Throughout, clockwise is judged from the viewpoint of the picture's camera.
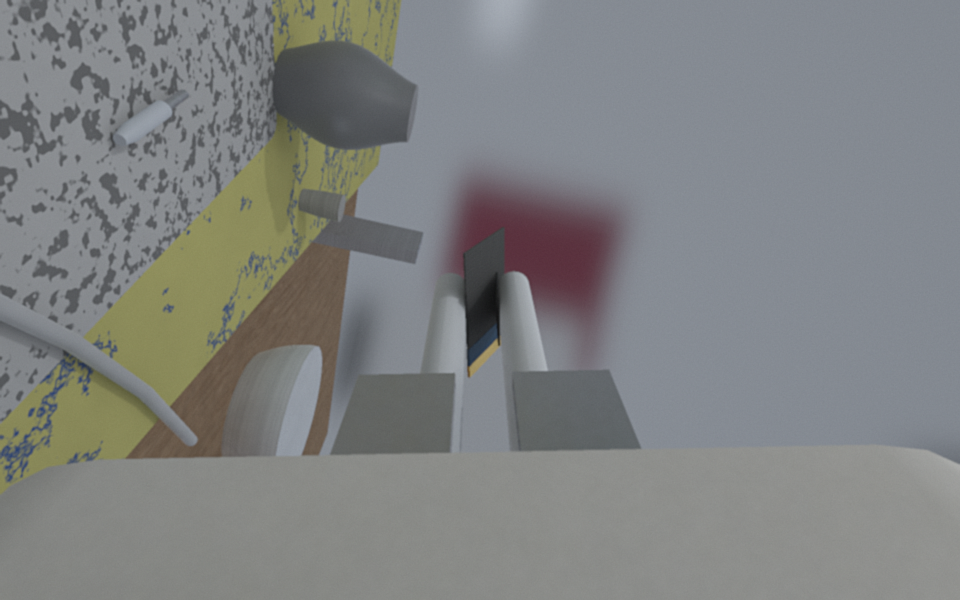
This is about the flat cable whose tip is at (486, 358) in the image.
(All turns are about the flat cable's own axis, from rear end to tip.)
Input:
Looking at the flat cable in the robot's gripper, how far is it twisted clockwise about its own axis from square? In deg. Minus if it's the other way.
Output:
+30
